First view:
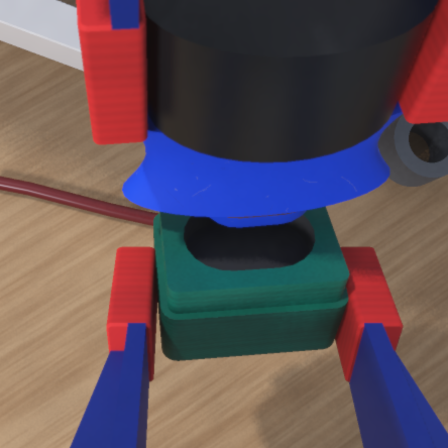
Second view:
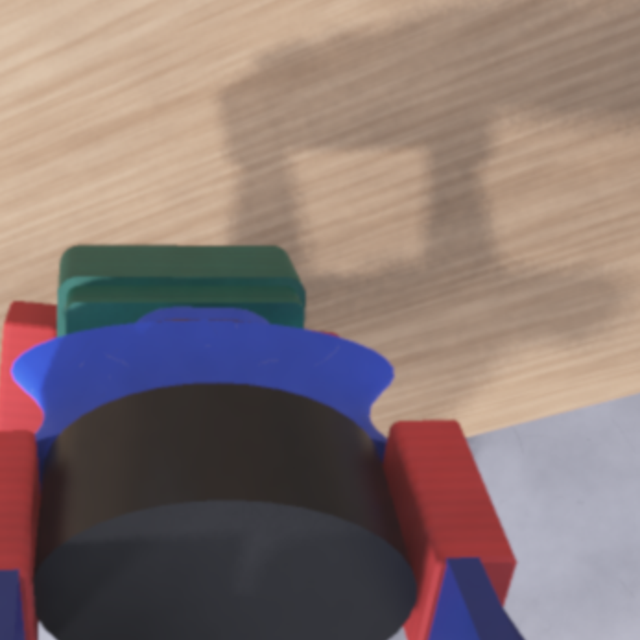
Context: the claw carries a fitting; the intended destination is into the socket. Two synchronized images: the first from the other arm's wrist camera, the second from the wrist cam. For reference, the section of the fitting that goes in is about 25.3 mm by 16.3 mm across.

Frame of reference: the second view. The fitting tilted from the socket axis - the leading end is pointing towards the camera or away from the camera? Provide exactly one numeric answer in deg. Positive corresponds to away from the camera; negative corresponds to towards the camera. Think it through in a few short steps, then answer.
If it were straight, the fitting would be seen about 24° from end-on
It's seen about 33° from end-on
Its back end leans 33 - 24 = 9° away from the camera, so its leading end points towards the camera
Final answer: -9

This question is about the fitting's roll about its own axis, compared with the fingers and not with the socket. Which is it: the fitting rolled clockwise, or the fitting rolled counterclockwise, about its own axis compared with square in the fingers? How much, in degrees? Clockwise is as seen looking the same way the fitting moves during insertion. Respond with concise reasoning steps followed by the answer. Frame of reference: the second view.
Across its leading end, its midline runs from [124, 349] to [276, 351]
Square in the fingers, that would run from [124, 350] to [276, 350]
So it's rolled about 1° clockwise
Final answer: 1 degree clockwise

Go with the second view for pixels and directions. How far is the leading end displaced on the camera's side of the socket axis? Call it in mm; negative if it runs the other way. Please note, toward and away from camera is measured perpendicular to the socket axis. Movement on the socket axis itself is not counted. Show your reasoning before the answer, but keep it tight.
The second view: leading end at [200, 350], socket at [182, 385]
The first view: leading end at [254, 196], socket at [249, 234]
Let g be the gap along the axis, d the offset away from the second view's camera, and s the offset to the right in the second view
s ≈ 3.8 mm
In the second view it looks -4.9 mm out along the axis: 0.43 g + 0.9 d - 0.02 s = -4.9
In the first view it looks 8.4 mm out along the axis: 0.68 g - 0.65 d + 0.34 s = 8.4
Solving: g = 3.7 mm, d = -7.1 mm
Final answer: 7.1

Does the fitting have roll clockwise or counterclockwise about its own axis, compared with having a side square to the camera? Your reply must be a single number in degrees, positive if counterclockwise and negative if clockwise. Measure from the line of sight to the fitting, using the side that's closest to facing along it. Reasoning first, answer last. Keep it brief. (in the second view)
Across its leading end, its midline runs from [124, 349] to [276, 351]
Square to the camera, that would run from [125, 357] to [276, 343]
So it's rolled about 7° clockwise
Final answer: -7

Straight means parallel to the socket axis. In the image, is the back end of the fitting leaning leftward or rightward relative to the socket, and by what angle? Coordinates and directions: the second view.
Leftward, 4°

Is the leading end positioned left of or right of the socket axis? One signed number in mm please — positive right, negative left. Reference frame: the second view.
3.8
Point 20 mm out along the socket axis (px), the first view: [258, 164]
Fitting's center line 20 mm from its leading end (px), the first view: [264, 136]
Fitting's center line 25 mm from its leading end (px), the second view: [209, 449]
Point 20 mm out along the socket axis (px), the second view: [193, 444]
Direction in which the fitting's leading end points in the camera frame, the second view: [0.01, -0.59, 0.81]
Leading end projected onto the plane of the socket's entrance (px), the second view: [198, 341]
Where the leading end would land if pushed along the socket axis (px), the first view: [253, 208]

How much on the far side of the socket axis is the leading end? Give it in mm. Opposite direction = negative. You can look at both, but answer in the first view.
8.1
